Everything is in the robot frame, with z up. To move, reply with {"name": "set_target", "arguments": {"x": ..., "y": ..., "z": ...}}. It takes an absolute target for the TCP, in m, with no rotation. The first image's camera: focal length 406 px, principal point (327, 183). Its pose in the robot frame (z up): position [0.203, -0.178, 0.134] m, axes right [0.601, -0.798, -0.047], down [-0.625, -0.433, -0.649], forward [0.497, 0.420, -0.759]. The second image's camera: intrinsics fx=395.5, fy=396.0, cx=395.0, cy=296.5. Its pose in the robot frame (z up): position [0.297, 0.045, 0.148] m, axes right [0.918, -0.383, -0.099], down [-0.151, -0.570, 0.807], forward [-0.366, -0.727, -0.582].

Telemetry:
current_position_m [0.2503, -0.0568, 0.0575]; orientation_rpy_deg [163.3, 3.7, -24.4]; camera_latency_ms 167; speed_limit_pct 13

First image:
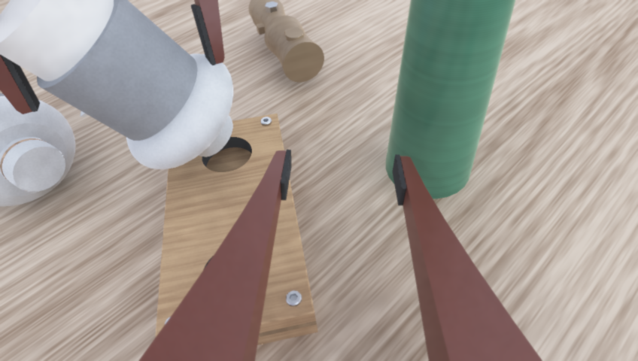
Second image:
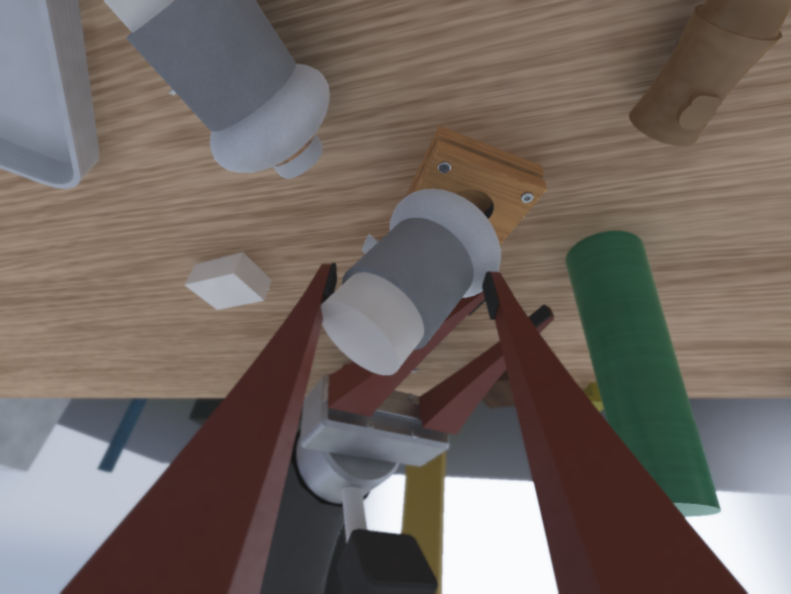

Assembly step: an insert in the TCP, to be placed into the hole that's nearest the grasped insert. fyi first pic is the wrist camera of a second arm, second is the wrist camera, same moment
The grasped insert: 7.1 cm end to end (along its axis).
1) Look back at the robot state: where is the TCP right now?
[0.2503, -0.0568, 0.0575]
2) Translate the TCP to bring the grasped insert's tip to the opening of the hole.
{"name": "set_target", "arguments": {"x": 0.2516, "y": -0.0592, "z": 0.0476}}
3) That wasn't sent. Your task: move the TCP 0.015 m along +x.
{"name": "set_target", "arguments": {"x": 0.2653, "y": -0.0568, "z": 0.0575}}
